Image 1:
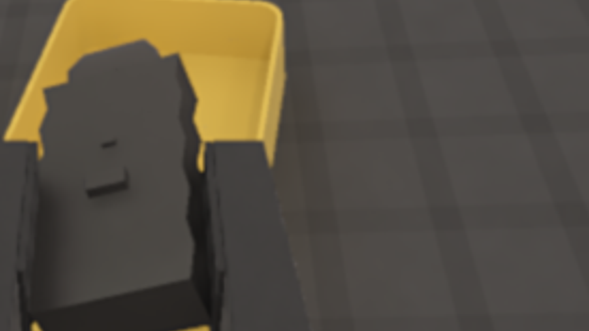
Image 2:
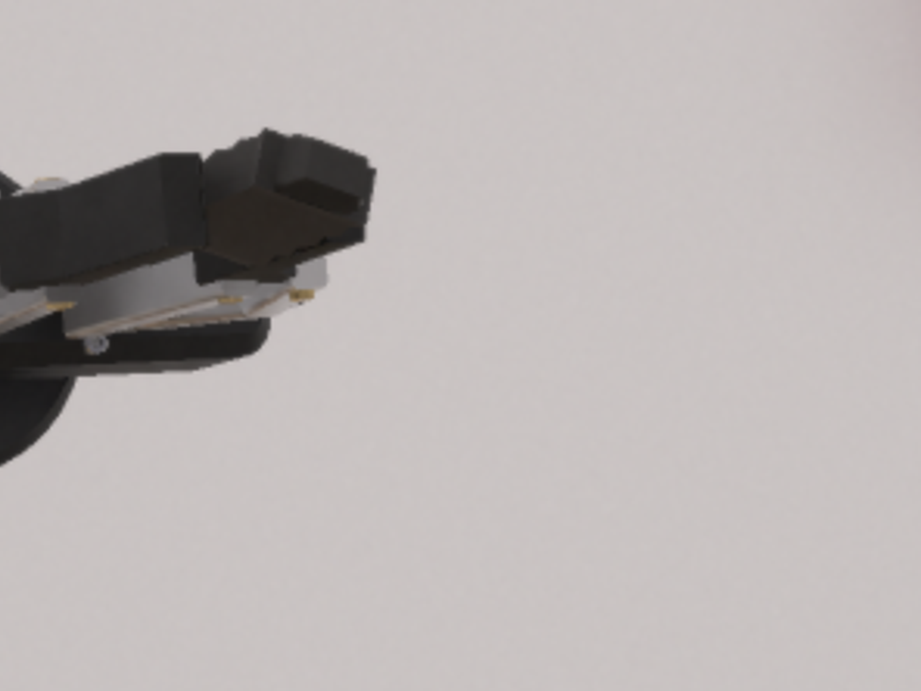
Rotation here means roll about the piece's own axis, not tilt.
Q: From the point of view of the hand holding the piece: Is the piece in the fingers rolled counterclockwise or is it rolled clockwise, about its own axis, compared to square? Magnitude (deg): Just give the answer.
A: Counterclockwise, 19.2°
